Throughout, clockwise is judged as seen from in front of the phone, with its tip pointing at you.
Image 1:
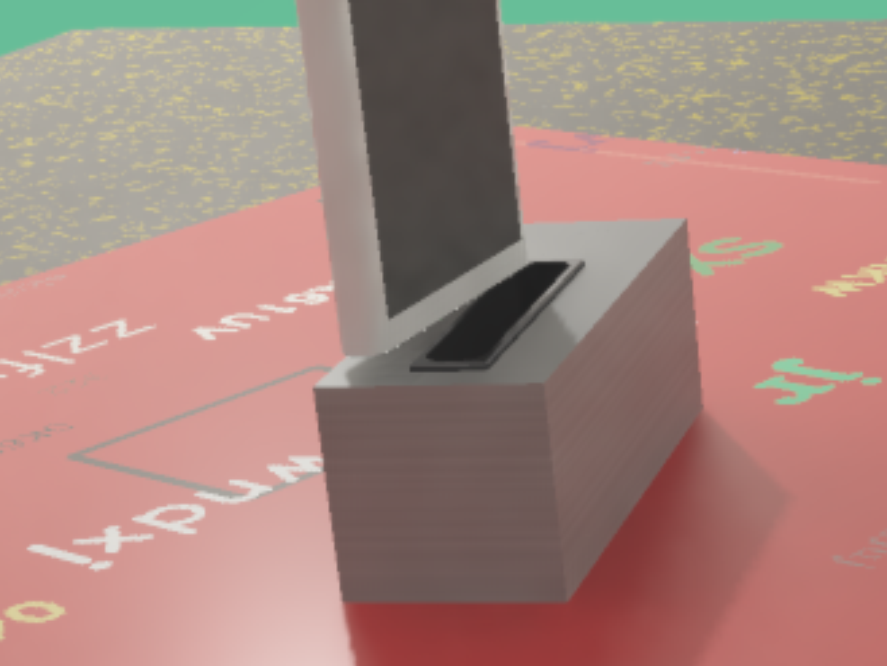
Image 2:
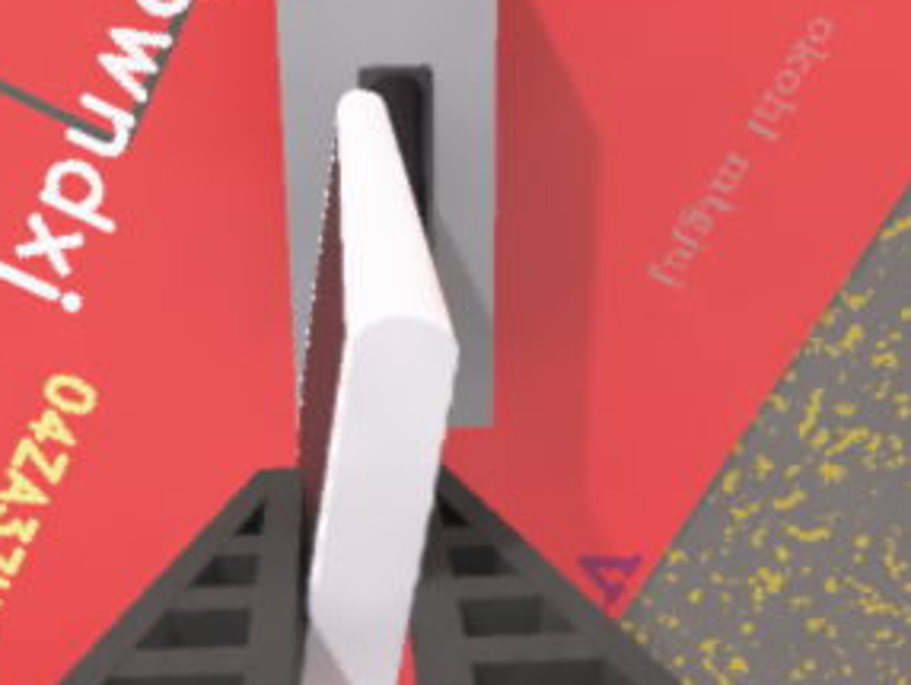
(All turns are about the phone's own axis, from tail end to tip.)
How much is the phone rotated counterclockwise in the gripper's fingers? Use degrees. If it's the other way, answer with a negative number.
10
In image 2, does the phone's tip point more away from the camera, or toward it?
Away
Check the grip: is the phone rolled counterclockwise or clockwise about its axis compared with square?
Counterclockwise
